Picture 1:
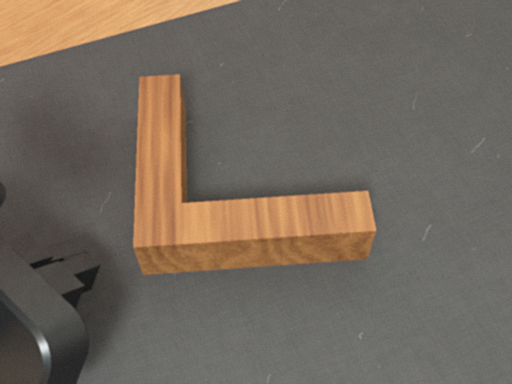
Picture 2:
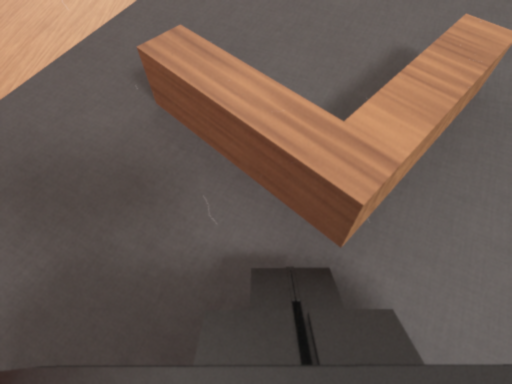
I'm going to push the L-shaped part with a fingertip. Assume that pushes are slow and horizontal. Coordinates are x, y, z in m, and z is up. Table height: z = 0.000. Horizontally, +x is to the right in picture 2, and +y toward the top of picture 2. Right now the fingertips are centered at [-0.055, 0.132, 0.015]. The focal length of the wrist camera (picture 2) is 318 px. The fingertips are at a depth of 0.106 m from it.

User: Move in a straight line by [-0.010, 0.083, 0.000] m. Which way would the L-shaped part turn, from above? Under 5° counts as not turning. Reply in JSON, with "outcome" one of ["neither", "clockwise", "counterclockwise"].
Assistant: {"outcome": "clockwise"}
